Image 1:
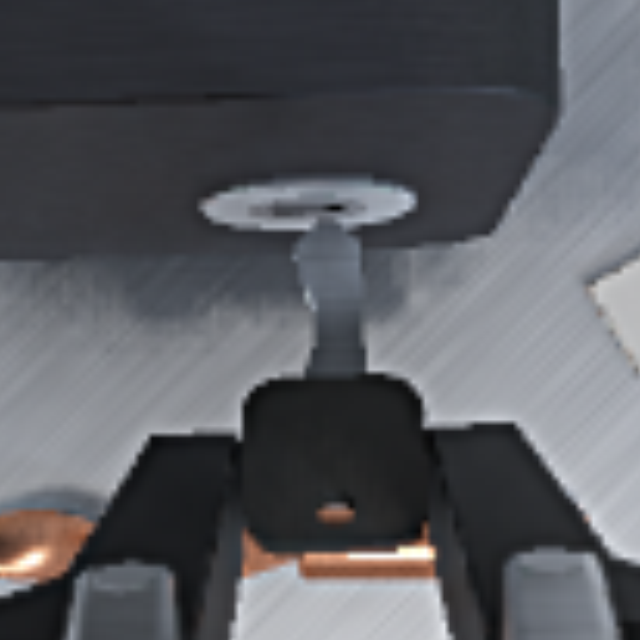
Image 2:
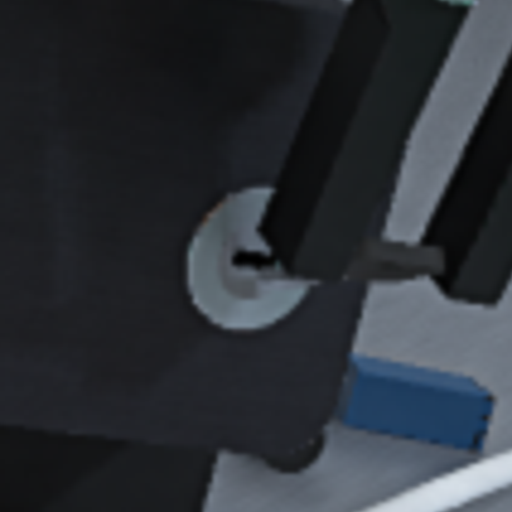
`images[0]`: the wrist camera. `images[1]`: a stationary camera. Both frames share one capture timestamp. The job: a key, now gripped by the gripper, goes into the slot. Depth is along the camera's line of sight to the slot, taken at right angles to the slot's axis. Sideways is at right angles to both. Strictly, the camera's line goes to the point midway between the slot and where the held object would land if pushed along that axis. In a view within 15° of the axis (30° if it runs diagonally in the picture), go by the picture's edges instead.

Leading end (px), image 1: (326, 226)
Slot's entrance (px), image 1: (308, 209)
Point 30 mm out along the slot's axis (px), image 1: (316, 473)
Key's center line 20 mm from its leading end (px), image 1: (331, 378)
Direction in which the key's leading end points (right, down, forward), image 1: [-0.02, -0.90, 0.44]
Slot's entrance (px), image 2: (254, 260)
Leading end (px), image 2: (264, 281)
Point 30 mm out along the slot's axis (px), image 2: (345, 314)
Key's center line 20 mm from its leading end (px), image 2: (332, 267)
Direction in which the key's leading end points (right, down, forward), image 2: [-0.50, 0.11, 0.86]
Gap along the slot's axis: 1.4 mm
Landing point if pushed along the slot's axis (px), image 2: (260, 279)
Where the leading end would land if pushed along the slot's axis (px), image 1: (325, 214)

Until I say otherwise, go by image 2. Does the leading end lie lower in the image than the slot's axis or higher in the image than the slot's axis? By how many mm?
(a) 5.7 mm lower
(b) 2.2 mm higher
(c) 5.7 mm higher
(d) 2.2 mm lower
d

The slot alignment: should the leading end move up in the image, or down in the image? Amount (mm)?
2.2 mm up

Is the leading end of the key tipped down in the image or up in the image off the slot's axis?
Down

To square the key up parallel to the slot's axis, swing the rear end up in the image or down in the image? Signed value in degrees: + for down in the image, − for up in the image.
22

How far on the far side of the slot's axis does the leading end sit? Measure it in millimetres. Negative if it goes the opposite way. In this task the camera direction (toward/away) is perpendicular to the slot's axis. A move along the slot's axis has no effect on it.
2.8

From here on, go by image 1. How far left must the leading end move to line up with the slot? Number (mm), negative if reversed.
2.0

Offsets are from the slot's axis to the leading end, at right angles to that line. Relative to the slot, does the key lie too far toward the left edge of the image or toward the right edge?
It lies too far toward the right edge.
